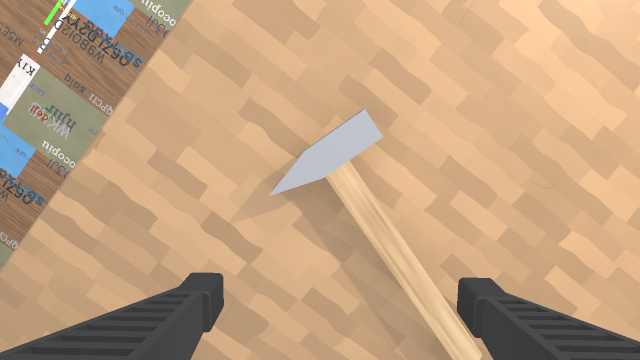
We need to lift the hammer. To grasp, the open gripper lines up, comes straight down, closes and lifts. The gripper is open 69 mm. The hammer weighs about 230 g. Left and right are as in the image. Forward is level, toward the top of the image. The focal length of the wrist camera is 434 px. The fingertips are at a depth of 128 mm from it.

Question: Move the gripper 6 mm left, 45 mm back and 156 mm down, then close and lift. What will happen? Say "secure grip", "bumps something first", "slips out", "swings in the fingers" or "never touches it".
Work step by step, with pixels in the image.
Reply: Open fingertips: (270, 264) and (373, 266)
Their height above the table: 10 mm
Way in: a finger hits the hammer at (388, 261).
Answer: bumps something first

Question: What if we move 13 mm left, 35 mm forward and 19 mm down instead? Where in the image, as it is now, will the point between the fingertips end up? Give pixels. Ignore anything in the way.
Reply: (298, 167)

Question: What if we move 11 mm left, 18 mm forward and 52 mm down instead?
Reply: (309, 202)

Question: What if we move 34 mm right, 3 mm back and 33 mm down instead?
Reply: (428, 265)
